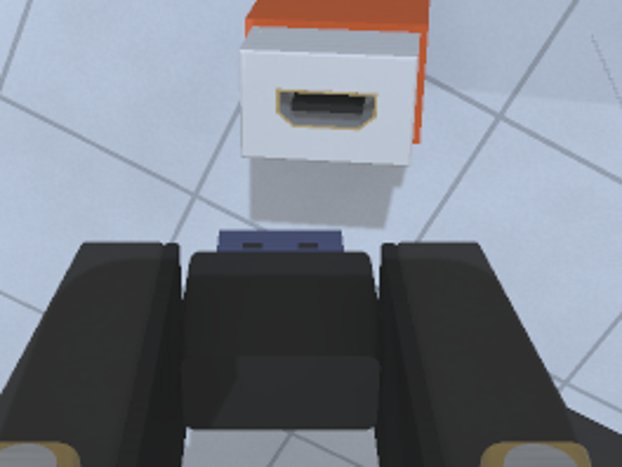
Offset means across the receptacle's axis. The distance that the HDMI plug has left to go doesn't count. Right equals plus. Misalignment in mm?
-0.7 mm

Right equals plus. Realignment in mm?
0.7 mm

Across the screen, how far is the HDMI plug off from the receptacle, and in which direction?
0.7 mm to the left

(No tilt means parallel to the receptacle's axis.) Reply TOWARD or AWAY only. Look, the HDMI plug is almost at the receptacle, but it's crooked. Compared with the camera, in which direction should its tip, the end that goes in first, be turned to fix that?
TOWARD

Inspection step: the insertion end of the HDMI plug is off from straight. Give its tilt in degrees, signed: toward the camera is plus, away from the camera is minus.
-2.2°

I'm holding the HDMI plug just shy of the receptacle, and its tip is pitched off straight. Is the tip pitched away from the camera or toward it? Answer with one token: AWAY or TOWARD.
AWAY

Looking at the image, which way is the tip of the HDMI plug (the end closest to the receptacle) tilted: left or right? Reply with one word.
left

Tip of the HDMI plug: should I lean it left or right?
Right.

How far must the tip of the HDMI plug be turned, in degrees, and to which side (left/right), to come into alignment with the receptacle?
7.7 degrees, right
